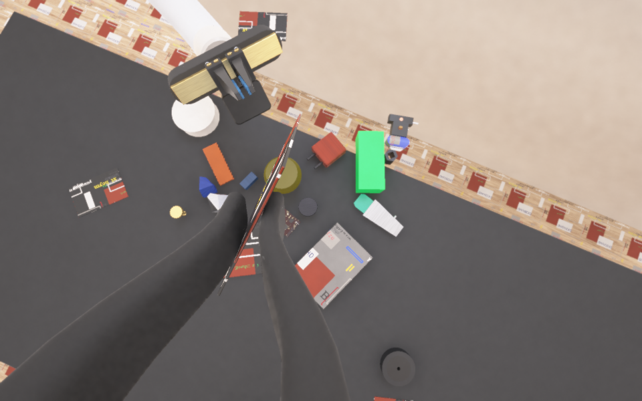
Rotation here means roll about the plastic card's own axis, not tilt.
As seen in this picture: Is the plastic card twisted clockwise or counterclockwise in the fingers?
clockwise

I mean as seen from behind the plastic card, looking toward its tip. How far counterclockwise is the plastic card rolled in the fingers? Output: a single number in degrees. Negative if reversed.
-28
